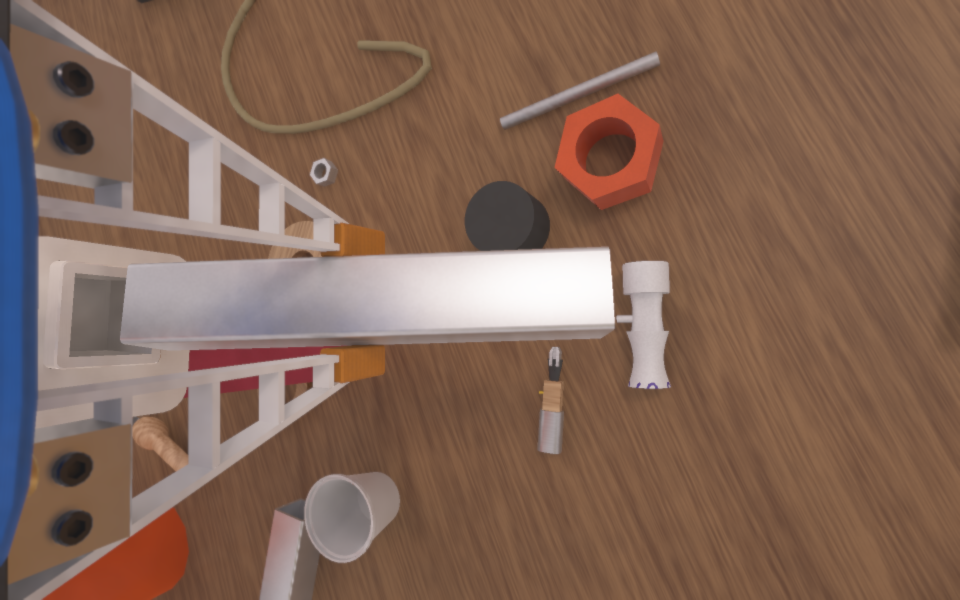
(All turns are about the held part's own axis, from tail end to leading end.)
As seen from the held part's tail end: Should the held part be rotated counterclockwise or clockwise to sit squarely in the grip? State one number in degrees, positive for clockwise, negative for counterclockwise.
-10

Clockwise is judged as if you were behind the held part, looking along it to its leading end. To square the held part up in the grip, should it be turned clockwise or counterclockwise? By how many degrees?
counterclockwise, 10°

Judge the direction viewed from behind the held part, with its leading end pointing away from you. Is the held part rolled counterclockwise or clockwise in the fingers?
clockwise
